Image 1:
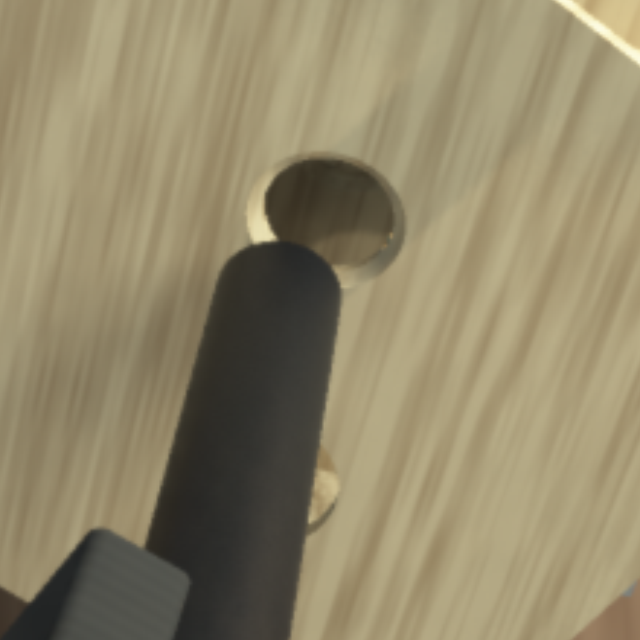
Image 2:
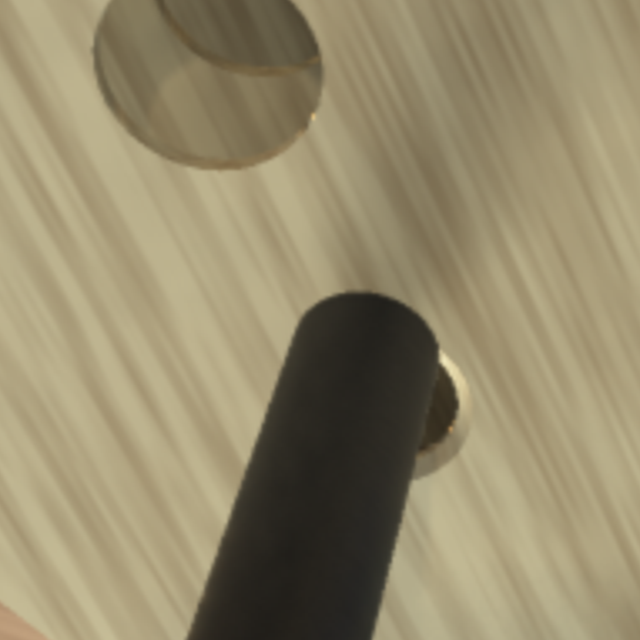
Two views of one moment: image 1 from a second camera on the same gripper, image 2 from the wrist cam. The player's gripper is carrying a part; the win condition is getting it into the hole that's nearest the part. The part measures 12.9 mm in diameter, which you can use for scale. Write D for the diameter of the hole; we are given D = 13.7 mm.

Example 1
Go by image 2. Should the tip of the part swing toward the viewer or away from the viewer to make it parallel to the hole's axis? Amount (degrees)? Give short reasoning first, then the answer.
If it were straight, the part would be seen about 31° from end-on
It's seen about 36° from end-on
Its back end leans 36 - 31 = 5° away from the viewer, so its tip points toward the viewer
Final answer: Away, 5°
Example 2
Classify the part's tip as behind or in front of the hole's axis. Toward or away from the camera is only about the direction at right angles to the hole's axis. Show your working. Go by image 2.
Image 2: tip at (370,341), hole at (381,407)
Image 1: tip at (280,286), hole at (326,221)
Let g be the gap along the axis, d the offset away from image 2's camera, and s the offset to the right in image 2
s ≈ -2.5 mm
In image 2 it looks -5.4 mm out along the axis: 0.54 g + 0.84 d + 0.01 s = -5.4
In image 1 it looks 7.7 mm out along the axis: 0.53 g - 0.68 d - 0.5 s = 7.7
Solving: g = 2.2 mm, d = -7.8 mm
Final answer: In front
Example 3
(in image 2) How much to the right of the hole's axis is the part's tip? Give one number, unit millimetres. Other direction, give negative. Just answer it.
-2.5
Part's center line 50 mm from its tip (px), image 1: (213,601)
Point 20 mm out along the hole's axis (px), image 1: (293,330)
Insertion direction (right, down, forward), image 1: [0.02, -0.48, 0.88]
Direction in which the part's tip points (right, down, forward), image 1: [-0.05, -0.44, 0.90]
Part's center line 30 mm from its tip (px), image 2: (304,562)
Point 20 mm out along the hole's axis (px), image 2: (347,535)
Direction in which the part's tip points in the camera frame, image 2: [0.05, -0.54, 0.84]
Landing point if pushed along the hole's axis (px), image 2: (373,329)
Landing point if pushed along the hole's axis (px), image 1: (284,275)
